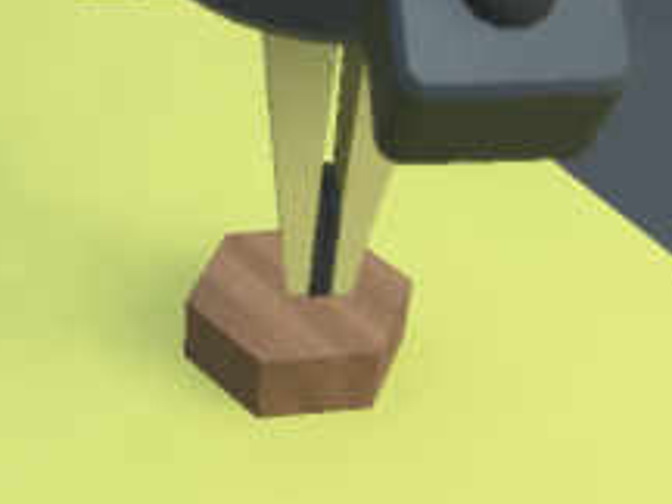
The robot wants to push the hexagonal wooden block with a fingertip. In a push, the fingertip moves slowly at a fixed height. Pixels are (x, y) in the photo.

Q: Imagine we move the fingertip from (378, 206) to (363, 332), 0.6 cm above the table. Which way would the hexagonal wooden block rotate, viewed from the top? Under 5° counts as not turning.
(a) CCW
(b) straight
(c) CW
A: c
